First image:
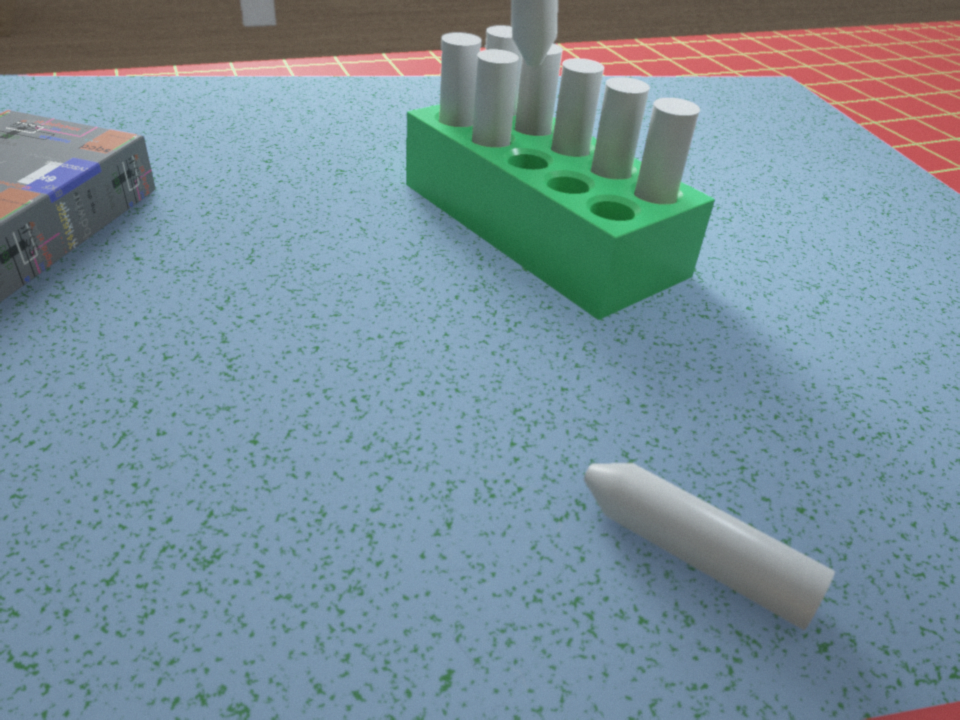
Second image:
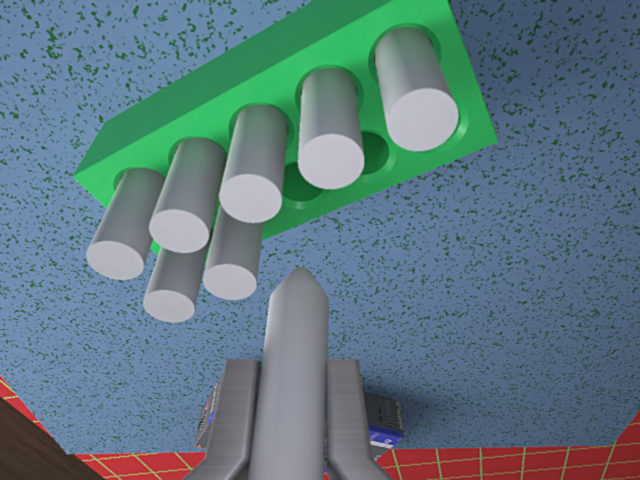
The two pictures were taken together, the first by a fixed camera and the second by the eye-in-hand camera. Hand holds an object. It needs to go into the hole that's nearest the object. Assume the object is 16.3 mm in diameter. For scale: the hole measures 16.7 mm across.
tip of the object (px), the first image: (534, 64)
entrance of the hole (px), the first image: (528, 158)
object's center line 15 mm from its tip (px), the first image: (534, 21)
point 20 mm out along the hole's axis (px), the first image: (534, 110)
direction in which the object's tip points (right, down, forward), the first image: [0.04, 0.79, 0.62]
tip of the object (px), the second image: (301, 272)
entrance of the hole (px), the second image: (300, 185)
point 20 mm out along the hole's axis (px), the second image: (298, 225)
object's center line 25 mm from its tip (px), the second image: (295, 351)
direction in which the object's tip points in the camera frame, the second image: [0.04, -0.75, 0.66]
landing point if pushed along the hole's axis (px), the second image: (304, 191)
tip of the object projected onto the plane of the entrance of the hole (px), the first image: (523, 160)

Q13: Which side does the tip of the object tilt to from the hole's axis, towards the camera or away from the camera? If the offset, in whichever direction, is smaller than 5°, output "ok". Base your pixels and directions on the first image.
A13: ok

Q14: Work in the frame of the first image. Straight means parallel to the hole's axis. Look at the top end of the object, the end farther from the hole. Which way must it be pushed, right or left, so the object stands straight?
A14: Right

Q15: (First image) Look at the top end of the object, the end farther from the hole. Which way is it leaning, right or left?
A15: Left

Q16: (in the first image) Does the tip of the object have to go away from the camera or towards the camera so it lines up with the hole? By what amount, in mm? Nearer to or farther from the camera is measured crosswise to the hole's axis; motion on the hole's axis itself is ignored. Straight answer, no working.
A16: 1.9 mm away

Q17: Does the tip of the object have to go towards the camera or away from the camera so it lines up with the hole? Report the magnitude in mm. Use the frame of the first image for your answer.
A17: 1.9 mm away

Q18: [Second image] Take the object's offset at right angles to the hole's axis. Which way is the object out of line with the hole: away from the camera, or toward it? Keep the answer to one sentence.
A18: It is out of line away from the camera.

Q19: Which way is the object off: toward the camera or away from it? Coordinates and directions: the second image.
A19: Away from the camera, 2.3 mm.

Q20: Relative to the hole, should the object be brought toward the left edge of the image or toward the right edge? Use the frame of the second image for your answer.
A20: It should be brought toward the left edge.

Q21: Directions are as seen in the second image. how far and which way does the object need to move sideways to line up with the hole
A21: 1.5 mm left
